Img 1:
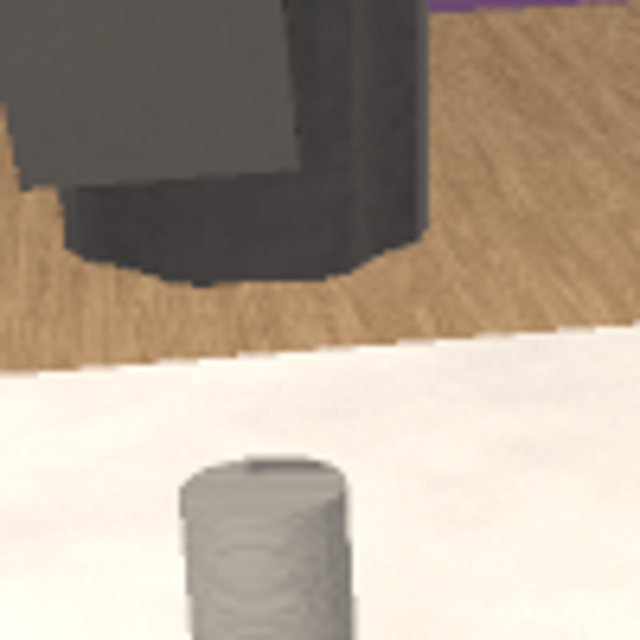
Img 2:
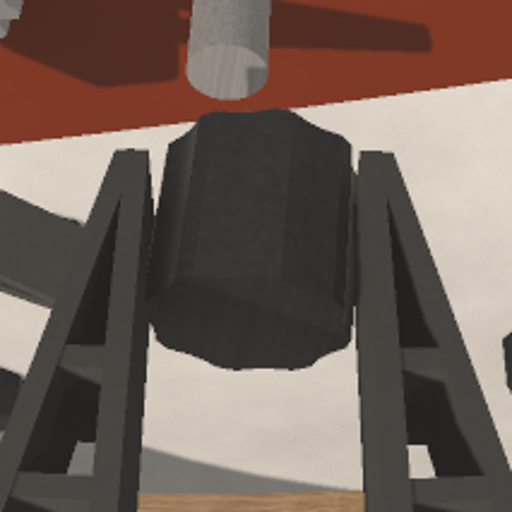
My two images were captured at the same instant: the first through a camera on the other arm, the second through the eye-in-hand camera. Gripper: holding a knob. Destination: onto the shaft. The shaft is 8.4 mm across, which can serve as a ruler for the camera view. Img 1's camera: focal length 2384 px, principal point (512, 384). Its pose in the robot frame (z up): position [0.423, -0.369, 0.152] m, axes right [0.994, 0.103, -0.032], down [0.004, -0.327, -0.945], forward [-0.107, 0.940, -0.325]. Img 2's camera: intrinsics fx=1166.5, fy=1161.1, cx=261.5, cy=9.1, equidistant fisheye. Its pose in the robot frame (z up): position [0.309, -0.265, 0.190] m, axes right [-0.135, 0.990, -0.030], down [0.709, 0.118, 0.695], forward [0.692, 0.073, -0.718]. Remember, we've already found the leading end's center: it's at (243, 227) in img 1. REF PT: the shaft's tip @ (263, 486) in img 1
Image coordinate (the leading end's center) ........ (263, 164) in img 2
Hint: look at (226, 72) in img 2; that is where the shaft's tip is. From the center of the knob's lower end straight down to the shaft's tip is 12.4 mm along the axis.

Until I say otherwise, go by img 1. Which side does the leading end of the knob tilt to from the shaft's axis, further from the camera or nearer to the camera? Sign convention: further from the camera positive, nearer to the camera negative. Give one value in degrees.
3
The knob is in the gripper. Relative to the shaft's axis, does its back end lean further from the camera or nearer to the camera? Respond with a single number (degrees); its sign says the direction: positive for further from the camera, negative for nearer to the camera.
-3
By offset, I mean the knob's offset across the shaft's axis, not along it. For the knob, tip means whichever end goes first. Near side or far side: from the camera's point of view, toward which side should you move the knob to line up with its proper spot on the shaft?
Near side
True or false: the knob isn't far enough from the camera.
False
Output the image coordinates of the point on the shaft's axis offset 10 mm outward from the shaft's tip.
(249, 295)
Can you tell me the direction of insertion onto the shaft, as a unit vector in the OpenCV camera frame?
[0.03, 0.95, 0.33]
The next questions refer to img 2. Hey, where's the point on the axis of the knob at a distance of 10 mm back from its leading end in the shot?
(254, 253)
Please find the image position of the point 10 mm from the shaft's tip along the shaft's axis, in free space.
(221, 147)
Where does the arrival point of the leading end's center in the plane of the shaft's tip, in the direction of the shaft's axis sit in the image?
(266, 70)
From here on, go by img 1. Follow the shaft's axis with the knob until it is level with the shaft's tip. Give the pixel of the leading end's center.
(259, 457)
